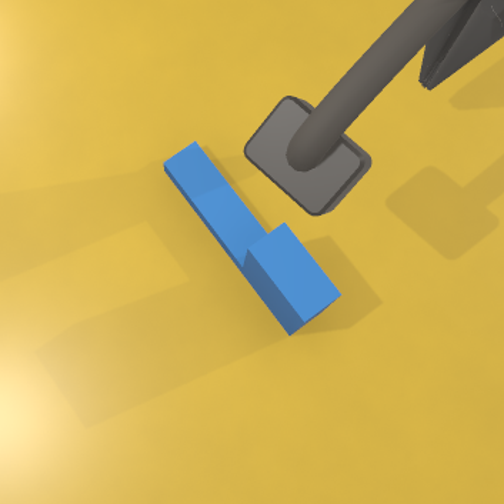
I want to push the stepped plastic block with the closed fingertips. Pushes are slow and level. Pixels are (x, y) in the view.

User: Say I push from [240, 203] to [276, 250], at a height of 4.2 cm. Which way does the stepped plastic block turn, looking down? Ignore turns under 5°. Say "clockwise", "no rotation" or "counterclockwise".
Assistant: no rotation
